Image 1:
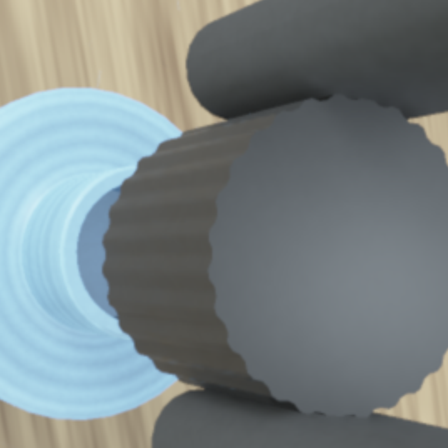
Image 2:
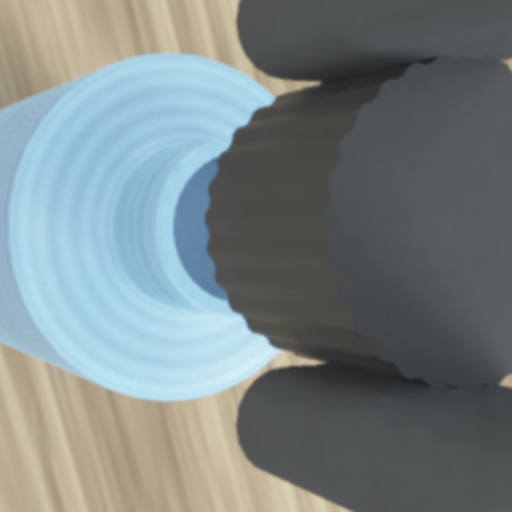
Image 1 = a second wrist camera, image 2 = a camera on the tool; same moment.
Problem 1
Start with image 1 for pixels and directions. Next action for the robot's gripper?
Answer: It's lined up and straight, so push it straight on.
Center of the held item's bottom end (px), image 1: (223, 257)
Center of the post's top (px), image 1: (143, 253)
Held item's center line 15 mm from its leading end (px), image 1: (309, 257)
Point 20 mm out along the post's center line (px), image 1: (230, 252)
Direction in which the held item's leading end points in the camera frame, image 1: [-0.41, 0.00, 0.91]
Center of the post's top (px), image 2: (242, 227)
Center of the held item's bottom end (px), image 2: (328, 222)
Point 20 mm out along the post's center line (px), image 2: (337, 228)
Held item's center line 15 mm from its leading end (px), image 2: (424, 222)
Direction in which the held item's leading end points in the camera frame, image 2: [-0.41, 0.00, 0.91]
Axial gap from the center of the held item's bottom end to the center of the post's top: 18.5 mm
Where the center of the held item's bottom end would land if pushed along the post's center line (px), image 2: (241, 222)
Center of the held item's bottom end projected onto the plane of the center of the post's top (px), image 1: (144, 257)
